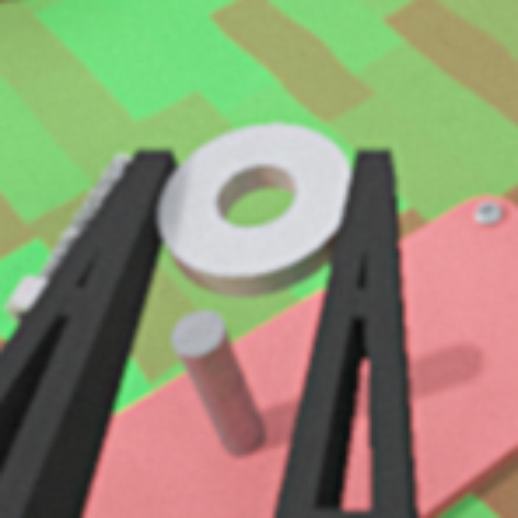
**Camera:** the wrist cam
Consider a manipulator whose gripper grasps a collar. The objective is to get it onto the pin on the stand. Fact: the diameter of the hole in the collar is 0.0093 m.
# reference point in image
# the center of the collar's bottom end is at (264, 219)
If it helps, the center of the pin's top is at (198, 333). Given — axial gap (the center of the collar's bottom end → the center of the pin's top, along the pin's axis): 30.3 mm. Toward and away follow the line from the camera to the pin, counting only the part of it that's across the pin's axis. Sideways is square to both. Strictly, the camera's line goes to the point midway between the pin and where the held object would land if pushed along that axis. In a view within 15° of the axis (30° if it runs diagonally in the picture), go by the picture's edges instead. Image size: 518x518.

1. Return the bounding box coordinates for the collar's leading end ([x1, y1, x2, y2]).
[169, 149, 357, 299]

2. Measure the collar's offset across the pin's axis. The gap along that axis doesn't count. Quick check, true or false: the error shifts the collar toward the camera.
True

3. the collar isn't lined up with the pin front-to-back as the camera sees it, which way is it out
forward, toward the camera

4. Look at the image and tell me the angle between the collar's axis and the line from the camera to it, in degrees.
40°

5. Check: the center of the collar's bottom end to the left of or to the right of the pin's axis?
Right

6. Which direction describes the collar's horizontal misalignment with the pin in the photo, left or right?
Right

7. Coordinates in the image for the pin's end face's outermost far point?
(191, 313)

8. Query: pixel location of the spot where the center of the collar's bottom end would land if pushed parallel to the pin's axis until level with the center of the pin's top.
(307, 351)

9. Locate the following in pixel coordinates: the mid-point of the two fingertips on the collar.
(268, 163)
